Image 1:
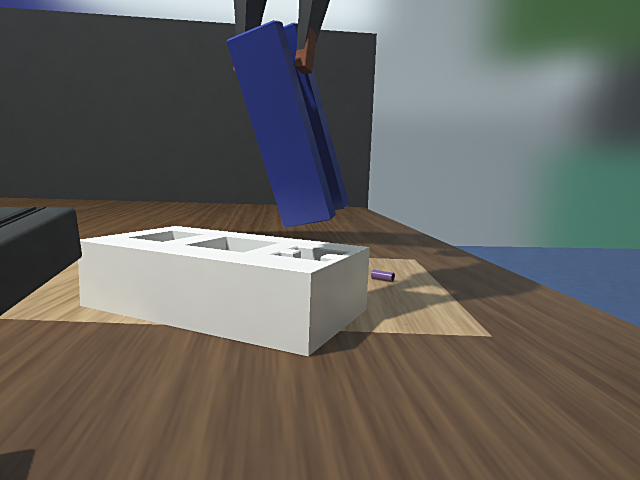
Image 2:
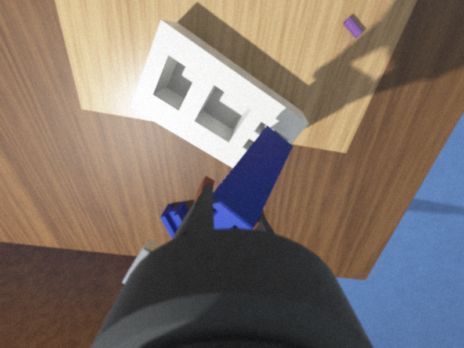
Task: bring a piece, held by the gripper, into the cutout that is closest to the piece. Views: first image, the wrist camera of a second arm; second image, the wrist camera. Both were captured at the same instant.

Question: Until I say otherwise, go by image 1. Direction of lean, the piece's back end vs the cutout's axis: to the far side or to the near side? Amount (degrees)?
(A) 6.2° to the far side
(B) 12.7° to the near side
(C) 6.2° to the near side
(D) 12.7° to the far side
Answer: C

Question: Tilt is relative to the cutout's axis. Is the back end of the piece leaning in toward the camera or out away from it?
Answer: toward

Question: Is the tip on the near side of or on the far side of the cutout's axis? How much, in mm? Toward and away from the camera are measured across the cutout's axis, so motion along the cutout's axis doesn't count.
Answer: Far side, 9 mm

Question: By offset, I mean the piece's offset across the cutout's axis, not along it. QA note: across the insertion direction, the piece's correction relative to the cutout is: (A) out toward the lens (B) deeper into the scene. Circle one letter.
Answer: A

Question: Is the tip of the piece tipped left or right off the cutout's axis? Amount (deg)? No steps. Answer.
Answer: Right, 17.8°

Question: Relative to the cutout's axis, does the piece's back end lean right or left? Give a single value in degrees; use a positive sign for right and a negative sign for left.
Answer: -17.8

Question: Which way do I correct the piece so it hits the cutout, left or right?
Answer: left

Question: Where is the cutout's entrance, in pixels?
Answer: [310, 253]

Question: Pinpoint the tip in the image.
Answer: [317, 216]

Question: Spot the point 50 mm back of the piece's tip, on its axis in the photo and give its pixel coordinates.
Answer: [297, 146]

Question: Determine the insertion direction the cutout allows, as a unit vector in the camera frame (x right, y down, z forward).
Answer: [-0.04, 0.99, 0.16]

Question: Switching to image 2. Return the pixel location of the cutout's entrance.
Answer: [265, 143]

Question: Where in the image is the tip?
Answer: [270, 145]

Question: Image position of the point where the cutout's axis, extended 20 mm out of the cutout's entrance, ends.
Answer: [265, 150]

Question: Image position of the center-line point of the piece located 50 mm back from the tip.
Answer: [255, 168]

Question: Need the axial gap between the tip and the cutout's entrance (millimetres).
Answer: 25 mm

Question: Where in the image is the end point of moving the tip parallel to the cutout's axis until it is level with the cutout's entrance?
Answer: [269, 137]

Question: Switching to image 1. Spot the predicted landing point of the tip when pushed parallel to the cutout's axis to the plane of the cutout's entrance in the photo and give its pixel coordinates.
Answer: [316, 250]

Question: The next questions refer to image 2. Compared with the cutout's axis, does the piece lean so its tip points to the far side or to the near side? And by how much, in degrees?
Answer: Near side, 1.1°

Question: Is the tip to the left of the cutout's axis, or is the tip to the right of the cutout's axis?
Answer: Right

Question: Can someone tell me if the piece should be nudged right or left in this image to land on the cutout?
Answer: It should be nudged left.
